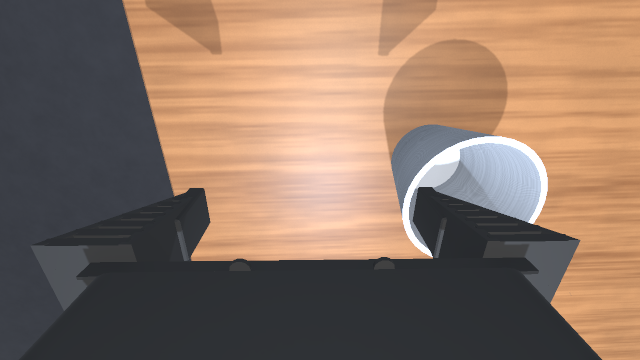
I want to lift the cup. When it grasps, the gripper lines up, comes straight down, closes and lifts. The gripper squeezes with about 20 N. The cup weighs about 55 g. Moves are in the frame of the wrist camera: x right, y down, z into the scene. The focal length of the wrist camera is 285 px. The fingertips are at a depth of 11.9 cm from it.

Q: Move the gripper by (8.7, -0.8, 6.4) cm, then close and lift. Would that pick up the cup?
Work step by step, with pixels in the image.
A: Open fingertips: (384, 184) and (517, 184)
Their height above the table: 4.5 cm
Way in: clear.
The fingers overlap it by 2.7 cm from their tips.
Width at the pads: 7.7 cm
Once gripped, the pads press on it about 10° from head-on.
Weight: about 55 g
Center of mass: (444, 176), 0.2 cm horizontally from the middle of where it's gripped
The pads can hold that.
Answer: Yes.

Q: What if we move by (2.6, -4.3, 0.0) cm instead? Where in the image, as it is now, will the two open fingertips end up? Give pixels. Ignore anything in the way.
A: (270, 101) and (476, 101)

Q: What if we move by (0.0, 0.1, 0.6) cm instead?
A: (213, 206) and (409, 205)
